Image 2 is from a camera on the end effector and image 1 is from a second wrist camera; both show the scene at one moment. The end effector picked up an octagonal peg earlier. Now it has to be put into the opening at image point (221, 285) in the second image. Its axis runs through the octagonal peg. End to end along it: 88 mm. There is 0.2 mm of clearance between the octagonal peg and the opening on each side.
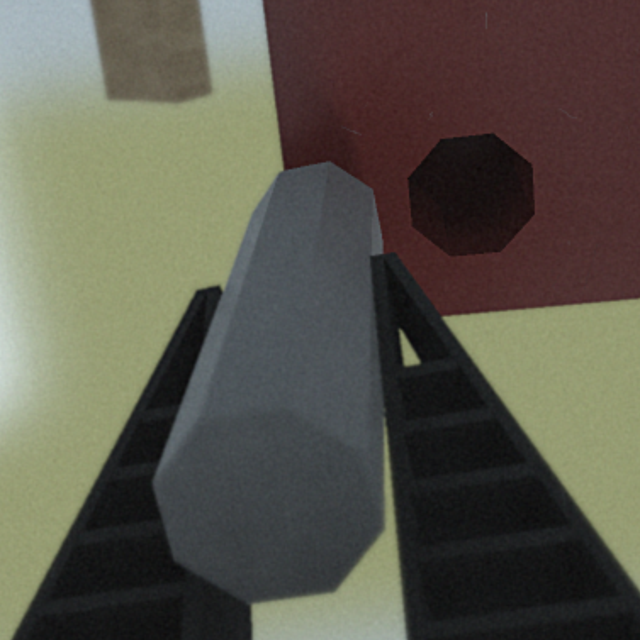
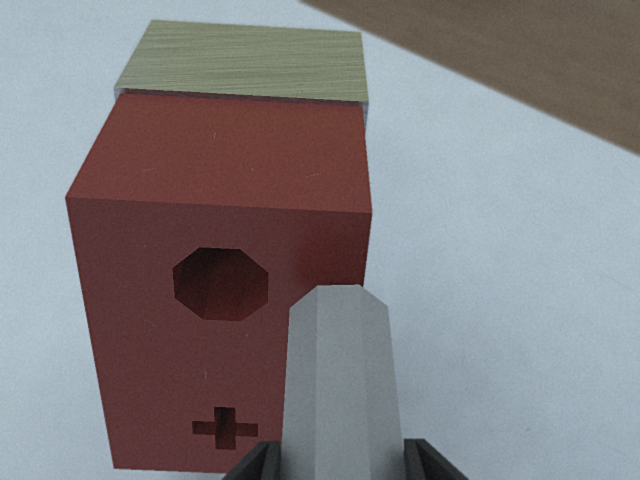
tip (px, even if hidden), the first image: (317, 224)
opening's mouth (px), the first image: (471, 196)
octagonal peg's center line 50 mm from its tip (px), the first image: (296, 345)
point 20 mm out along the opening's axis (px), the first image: (481, 232)
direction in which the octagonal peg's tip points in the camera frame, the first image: [0.10, -0.36, 0.93]
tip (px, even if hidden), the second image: (339, 320)
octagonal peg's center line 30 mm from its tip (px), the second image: (342, 451)
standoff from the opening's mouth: 8.1 mm
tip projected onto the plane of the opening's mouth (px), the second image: (338, 292)
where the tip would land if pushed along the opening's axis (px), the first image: (319, 210)
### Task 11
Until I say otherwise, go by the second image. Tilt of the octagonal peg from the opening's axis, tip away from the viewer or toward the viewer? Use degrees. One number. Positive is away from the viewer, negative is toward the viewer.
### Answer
0
